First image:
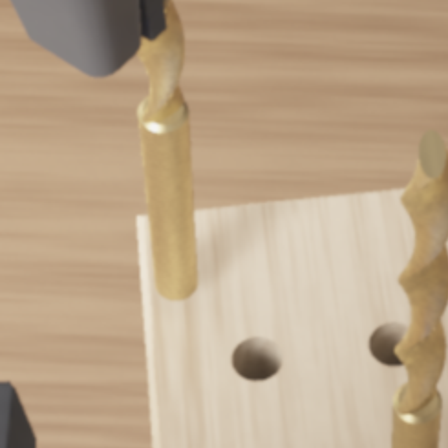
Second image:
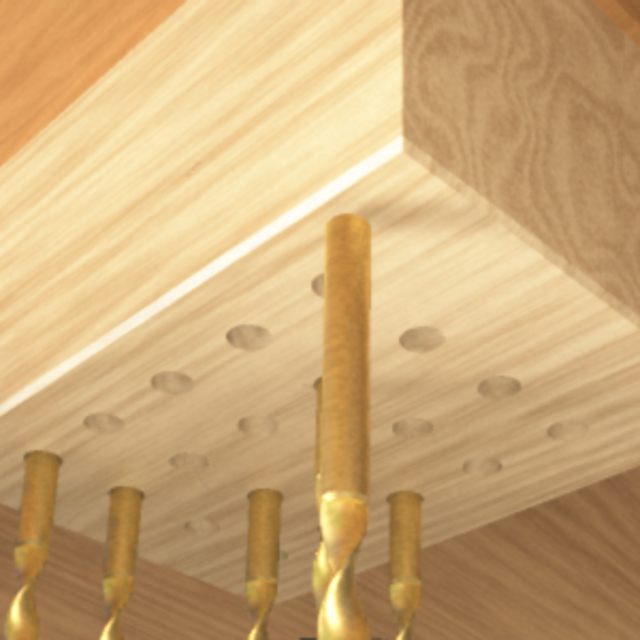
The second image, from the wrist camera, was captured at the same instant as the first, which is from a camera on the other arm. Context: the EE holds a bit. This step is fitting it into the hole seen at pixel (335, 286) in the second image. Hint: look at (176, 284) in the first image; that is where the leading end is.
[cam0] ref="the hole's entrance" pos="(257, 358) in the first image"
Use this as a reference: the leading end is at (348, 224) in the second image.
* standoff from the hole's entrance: 1 mm
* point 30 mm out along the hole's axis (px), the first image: (238, 156)
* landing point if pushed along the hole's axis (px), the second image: (348, 214)
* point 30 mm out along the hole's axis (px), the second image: (329, 577)
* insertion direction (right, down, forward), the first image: [0.03, 0.54, 0.84]
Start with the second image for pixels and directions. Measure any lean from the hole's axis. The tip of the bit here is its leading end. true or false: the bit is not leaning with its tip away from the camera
true
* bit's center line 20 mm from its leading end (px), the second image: (345, 431)
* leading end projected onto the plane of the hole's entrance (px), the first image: (177, 290)
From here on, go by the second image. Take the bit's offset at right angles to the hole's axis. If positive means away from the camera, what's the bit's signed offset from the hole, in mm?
-10 mm
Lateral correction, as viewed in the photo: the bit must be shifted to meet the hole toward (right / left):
Left
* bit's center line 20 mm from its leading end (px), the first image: (167, 157)
